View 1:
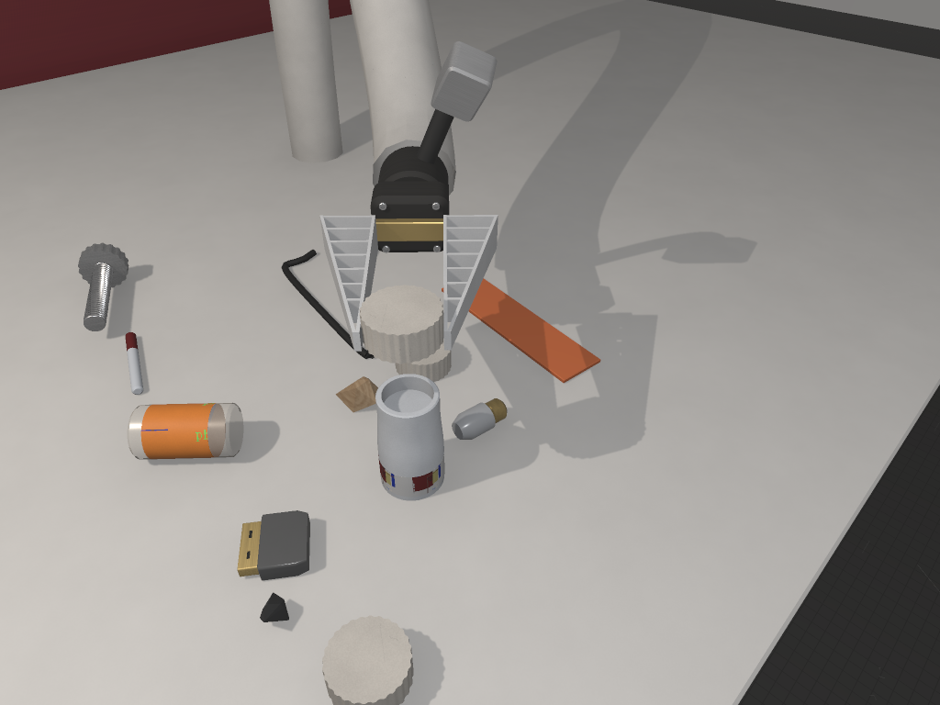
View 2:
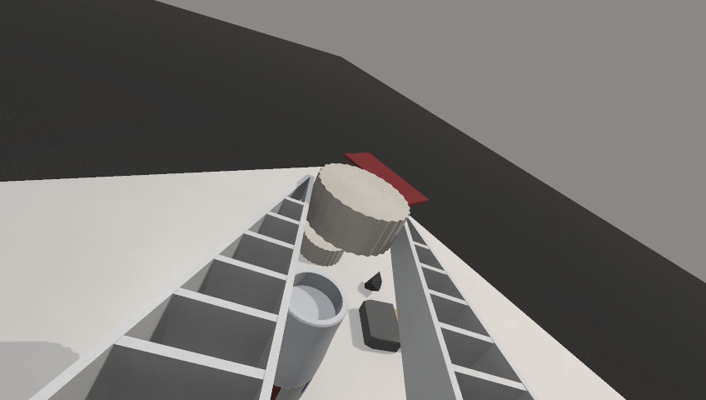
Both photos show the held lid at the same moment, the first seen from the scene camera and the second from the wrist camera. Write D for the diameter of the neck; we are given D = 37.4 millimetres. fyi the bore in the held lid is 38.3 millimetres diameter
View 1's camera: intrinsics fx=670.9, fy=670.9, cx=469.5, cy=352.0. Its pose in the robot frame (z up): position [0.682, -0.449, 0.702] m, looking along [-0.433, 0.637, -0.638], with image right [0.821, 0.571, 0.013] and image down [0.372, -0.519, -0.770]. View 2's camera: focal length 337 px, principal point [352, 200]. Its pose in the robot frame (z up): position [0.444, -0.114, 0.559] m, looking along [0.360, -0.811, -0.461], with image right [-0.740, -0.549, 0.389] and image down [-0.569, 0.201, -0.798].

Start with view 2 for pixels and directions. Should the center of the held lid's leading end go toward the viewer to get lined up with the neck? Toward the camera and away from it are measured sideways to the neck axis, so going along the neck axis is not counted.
Yes
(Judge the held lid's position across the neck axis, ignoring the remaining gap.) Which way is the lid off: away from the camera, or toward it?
away
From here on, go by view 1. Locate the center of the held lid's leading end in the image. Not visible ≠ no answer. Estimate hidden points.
[403, 336]
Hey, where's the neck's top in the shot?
[407, 394]
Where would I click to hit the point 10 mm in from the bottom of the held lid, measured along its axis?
[402, 322]
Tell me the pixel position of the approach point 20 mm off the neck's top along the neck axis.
[406, 368]
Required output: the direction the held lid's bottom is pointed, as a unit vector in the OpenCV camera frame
[0.00, 0.76, 0.65]
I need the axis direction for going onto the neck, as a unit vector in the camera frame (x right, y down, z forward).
[-0.01, 0.77, 0.64]
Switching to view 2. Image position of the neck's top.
[315, 294]
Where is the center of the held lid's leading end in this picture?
[348, 223]
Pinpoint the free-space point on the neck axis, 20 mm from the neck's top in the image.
[329, 266]
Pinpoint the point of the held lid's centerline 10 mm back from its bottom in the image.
[357, 205]
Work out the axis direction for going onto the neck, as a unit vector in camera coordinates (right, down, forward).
[-0.39, 0.80, 0.46]
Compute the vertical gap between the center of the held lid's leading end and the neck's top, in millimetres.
45.1
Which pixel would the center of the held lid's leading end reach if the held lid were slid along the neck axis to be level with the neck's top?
[315, 289]
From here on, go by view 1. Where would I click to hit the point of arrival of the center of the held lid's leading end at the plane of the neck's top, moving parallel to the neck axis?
[407, 398]
